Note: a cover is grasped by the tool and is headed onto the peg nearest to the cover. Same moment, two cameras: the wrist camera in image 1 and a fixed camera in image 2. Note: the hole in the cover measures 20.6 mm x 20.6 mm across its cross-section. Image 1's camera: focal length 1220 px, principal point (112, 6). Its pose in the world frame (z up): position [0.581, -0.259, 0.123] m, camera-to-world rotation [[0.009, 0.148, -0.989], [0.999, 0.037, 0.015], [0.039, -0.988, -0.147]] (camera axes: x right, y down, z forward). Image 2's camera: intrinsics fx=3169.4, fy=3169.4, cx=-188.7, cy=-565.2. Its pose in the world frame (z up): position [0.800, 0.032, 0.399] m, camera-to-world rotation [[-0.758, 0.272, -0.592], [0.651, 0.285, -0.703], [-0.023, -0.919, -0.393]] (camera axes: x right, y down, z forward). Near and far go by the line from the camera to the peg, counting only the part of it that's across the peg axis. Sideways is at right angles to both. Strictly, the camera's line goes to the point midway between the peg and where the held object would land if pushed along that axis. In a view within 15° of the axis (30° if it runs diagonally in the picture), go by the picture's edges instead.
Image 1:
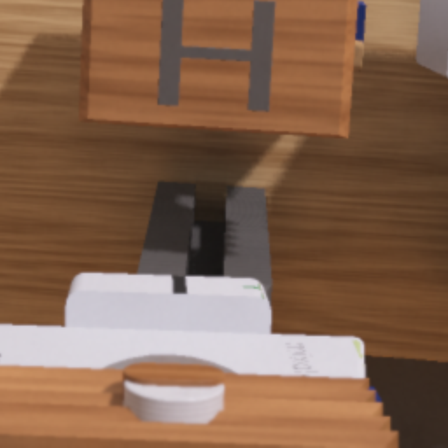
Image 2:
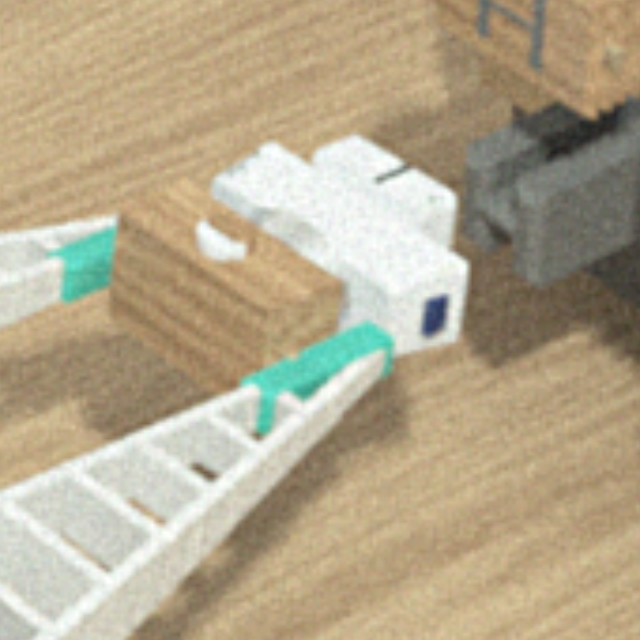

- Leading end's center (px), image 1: (165, 370)
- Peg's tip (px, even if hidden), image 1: (200, 349)
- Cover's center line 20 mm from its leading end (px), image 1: (167, 429)
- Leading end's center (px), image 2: (395, 224)
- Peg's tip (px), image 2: (495, 220)
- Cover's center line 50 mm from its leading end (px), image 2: (188, 312)
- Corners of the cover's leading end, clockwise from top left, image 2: (352, 132), (458, 195), (439, 318), (335, 252)
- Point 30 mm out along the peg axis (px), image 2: (369, 285)
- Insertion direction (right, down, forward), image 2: [0.83, -0.24, 0.51]
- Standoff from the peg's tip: 20.4 mm
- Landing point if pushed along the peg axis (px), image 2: (480, 182)
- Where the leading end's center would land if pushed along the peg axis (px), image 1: (173, 307)
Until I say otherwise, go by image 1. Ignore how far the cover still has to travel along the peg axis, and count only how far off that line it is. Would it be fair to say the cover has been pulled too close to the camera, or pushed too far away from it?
pulled
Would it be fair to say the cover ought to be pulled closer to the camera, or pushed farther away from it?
pushed
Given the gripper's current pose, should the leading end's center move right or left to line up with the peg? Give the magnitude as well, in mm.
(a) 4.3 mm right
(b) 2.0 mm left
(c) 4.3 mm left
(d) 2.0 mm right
a
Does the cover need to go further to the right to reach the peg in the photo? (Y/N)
Y
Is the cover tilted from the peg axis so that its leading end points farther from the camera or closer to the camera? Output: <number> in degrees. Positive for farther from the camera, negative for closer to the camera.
7.6
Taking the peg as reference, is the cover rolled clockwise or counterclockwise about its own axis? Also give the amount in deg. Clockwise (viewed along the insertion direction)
Counterclockwise, 1.2 degrees
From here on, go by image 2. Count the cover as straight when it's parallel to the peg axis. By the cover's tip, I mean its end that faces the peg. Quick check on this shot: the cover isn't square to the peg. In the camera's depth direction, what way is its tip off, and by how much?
Away from the camera, 7.9°
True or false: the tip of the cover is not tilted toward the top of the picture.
True
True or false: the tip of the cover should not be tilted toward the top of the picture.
False
